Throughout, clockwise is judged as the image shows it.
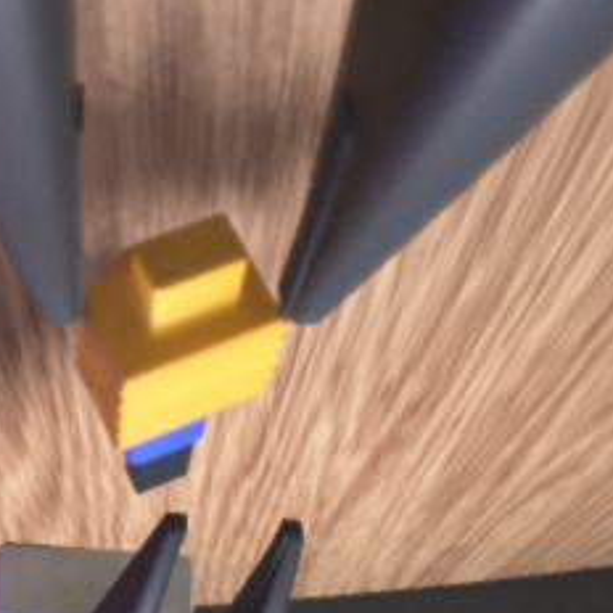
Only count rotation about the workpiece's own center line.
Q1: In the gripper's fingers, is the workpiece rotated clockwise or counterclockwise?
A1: Counterclockwise
